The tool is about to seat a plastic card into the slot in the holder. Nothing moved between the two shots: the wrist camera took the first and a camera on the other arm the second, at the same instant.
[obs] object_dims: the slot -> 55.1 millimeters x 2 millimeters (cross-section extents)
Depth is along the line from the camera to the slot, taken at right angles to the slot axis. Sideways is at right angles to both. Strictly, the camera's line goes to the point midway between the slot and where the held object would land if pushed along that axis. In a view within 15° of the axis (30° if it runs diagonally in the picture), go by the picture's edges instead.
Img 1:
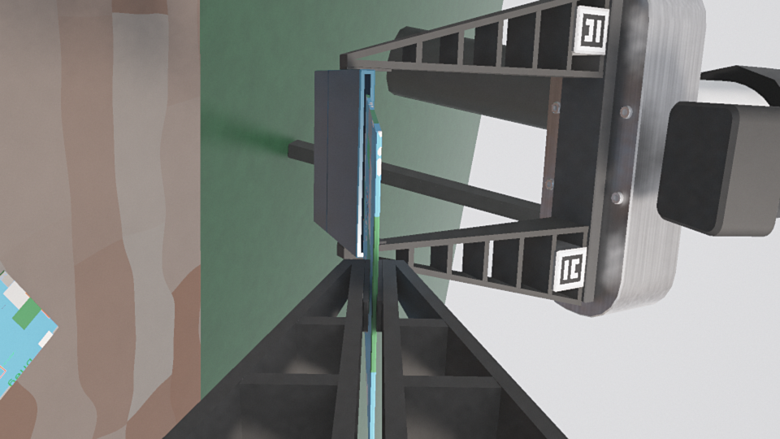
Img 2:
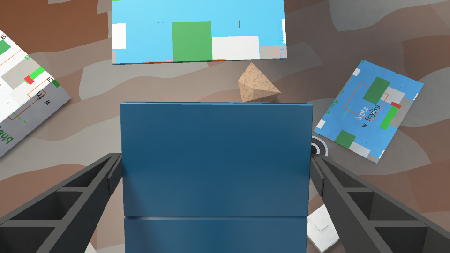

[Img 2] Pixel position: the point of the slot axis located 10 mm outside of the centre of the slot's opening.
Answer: [217, 69]
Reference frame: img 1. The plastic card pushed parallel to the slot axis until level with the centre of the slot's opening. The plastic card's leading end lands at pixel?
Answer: [353, 183]
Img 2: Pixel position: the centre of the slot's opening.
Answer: [217, 102]
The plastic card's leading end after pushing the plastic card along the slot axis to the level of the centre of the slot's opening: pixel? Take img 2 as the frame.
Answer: [200, 101]
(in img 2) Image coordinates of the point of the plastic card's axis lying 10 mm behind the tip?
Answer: [199, 30]
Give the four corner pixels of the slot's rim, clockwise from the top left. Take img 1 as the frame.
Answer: [364, 75], [371, 75], [366, 251], [360, 252]
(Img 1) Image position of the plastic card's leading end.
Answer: [365, 189]
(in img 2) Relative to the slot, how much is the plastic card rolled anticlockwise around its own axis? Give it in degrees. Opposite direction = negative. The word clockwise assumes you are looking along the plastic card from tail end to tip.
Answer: +0.7
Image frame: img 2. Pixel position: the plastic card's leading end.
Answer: [200, 61]
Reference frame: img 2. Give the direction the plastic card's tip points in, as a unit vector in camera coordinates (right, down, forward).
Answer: [0.04, 0.99, -0.14]
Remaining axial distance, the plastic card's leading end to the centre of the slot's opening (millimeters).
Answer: 12.3 mm
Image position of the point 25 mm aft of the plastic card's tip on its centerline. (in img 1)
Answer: [367, 210]
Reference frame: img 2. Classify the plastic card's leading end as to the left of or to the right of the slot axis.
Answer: left
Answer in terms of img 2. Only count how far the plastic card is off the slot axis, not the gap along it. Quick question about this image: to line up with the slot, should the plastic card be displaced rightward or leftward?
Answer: It should be displaced rightward.
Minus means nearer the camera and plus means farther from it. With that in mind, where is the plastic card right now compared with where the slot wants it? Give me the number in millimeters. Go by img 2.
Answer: +4.0 mm
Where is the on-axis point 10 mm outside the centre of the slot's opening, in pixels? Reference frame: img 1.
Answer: [376, 170]
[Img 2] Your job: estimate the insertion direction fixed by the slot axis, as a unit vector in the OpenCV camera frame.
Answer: [-0.01, 0.99, 0.16]
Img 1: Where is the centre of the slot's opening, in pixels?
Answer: [365, 166]
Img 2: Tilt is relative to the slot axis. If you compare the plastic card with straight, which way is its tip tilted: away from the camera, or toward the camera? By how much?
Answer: Toward the camera, 17.3 degrees
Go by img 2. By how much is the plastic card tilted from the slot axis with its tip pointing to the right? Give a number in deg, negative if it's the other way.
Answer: +2.3
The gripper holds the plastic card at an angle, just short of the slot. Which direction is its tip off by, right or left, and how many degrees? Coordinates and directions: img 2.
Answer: Right, 2.3 degrees
